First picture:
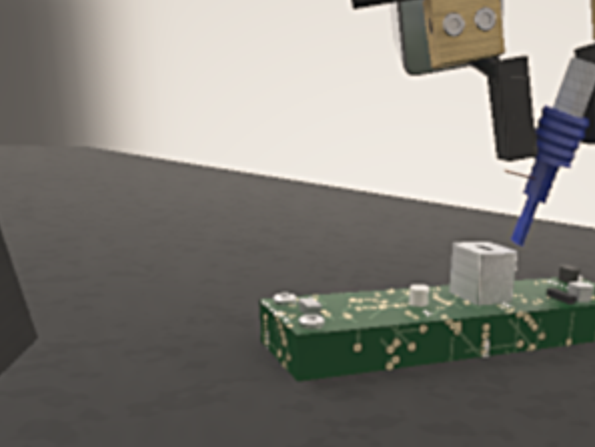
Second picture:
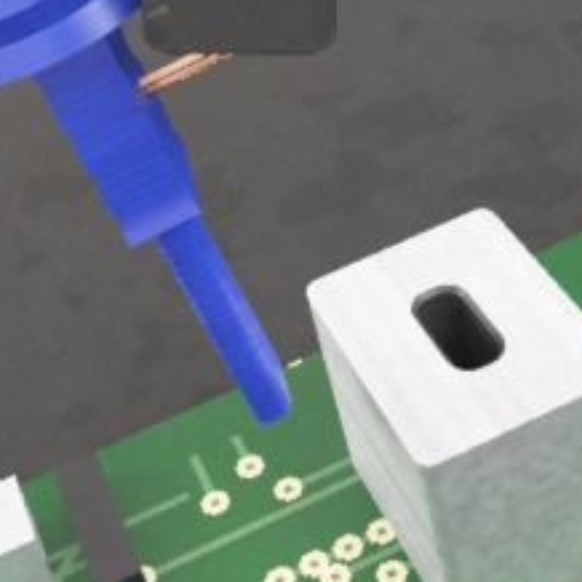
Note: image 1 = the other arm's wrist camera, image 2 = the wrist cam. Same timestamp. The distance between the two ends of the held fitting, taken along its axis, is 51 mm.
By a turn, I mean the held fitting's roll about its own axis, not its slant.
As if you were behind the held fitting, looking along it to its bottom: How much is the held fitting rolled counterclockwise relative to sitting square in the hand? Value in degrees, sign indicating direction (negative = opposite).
9
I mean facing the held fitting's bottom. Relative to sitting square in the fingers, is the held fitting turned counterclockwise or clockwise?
clockwise
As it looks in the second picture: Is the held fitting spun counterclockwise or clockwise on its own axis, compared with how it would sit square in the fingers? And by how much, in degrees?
9 deg counterclockwise
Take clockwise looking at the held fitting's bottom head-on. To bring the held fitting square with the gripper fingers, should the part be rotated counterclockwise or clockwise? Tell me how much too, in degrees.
9 deg counterclockwise
